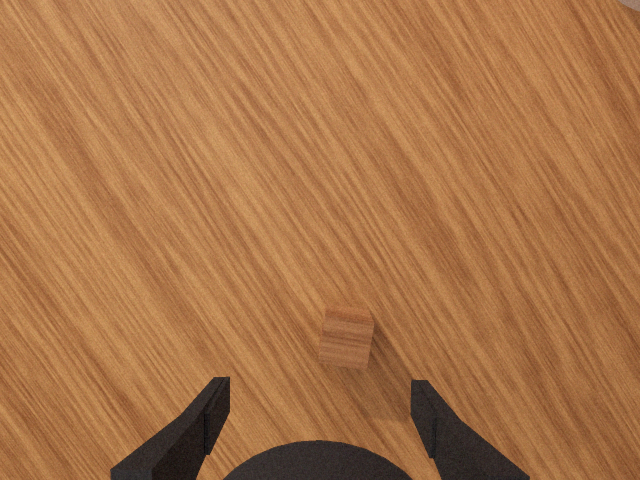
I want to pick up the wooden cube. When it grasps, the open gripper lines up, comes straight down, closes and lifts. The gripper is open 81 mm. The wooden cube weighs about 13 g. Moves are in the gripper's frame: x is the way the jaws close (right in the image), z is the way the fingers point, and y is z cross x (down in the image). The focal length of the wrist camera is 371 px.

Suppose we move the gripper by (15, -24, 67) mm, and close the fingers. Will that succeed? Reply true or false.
true

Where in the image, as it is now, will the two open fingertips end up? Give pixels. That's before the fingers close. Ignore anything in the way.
(280, 305) and (410, 307)

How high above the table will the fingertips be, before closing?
5 mm

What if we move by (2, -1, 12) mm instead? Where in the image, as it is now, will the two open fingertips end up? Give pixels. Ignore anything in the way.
(240, 379) and (408, 381)

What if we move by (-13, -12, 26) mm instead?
(217, 347) and (373, 349)

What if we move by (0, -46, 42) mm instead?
(248, 276) and (395, 279)

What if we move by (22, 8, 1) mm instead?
(279, 409) and (458, 412)

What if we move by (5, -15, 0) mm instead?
(241, 360) and (422, 363)

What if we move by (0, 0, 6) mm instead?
(233, 387) and (407, 390)

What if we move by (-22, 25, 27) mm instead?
(202, 415) and (355, 417)
